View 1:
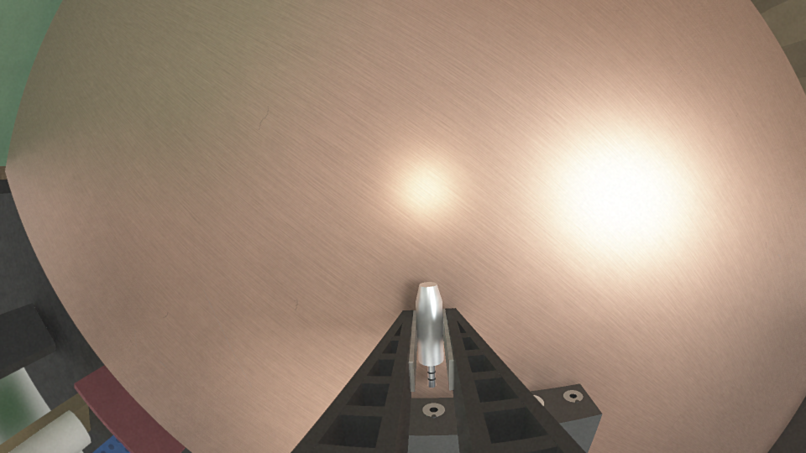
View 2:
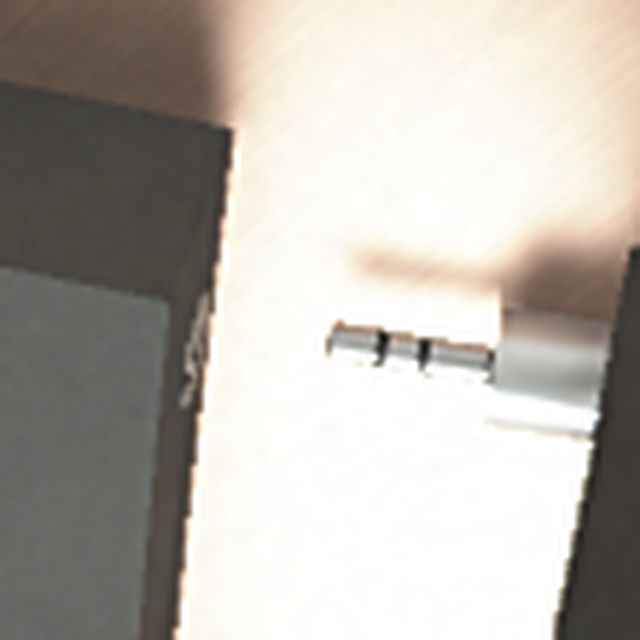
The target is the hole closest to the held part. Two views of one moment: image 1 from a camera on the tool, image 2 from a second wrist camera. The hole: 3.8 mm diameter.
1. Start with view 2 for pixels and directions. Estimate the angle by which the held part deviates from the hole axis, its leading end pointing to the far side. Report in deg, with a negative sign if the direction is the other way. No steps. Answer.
+1

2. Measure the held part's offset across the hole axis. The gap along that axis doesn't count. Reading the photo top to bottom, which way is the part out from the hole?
Toward the top

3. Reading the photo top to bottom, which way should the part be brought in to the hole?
Toward the bottom

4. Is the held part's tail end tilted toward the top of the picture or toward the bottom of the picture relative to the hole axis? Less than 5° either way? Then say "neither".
neither

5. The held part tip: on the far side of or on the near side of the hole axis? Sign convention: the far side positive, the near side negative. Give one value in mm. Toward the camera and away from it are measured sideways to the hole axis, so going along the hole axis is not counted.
+2.7

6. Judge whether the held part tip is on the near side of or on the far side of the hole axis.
far side
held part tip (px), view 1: (431, 386)
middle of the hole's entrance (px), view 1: (433, 409)
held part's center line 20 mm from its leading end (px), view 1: (430, 347)
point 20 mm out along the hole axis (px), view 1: (434, 373)
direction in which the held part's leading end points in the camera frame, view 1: [0.06, 0.99, 0.11]
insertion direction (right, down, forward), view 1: [0.03, 0.99, 0.11]
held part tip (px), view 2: (327, 339)
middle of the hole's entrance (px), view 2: (195, 349)
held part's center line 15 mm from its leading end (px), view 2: (504, 368)
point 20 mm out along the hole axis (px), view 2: (432, 397)
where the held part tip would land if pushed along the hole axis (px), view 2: (206, 314)
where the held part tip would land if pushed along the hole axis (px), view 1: (431, 404)

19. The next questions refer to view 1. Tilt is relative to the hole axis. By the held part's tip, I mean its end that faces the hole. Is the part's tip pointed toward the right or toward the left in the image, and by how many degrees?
Toward the right, 2°
